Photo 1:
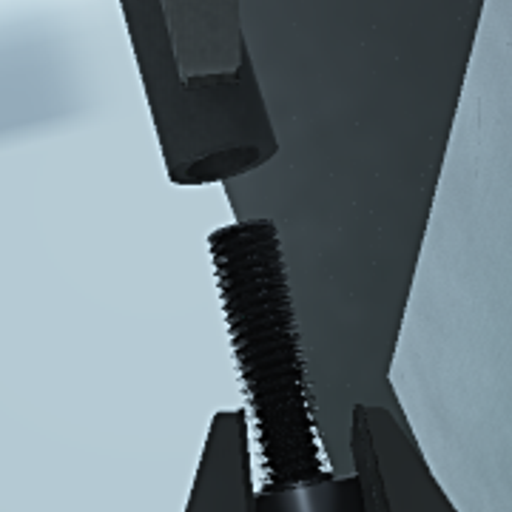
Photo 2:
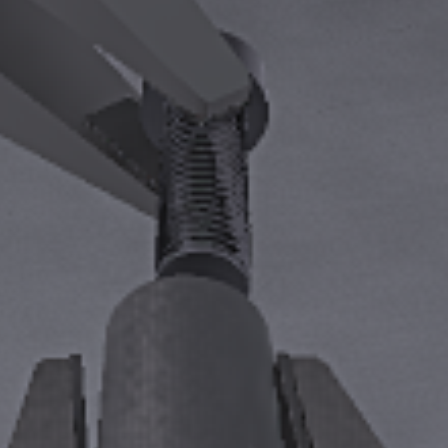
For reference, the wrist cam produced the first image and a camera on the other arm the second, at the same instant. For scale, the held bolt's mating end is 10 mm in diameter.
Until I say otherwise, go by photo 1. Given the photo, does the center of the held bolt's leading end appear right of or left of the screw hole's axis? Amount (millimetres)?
0 mm
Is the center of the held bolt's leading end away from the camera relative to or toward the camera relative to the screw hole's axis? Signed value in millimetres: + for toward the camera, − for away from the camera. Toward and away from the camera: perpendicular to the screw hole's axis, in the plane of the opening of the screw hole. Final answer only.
-2
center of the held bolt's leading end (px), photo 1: (241, 229)
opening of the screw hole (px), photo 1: (223, 163)
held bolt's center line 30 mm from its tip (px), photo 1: (290, 453)
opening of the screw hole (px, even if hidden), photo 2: (187, 344)
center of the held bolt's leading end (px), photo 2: (202, 287)
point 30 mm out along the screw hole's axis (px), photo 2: (184, 183)
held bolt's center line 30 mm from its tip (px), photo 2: (203, 130)
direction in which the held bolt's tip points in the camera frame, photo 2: [-0.18, 0.47, -0.86]
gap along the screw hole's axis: 9 mm
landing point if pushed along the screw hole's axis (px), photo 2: (203, 344)
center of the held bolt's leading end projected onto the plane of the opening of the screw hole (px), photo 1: (222, 166)
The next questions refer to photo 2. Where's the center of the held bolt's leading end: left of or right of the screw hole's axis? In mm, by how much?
right, 2 mm
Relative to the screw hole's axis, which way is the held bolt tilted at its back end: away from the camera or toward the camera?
toward
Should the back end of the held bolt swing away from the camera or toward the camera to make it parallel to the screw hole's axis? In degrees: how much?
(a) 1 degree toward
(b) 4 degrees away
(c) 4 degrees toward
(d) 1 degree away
b
